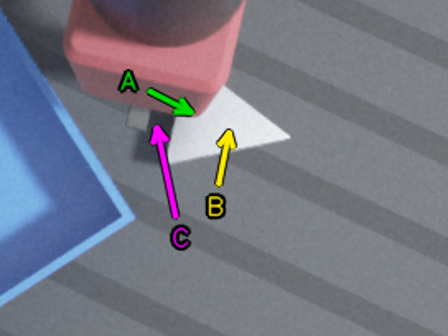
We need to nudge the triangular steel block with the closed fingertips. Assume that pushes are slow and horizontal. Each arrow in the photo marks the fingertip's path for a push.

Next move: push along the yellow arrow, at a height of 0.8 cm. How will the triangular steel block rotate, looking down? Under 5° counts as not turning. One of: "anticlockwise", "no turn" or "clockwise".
anticlockwise
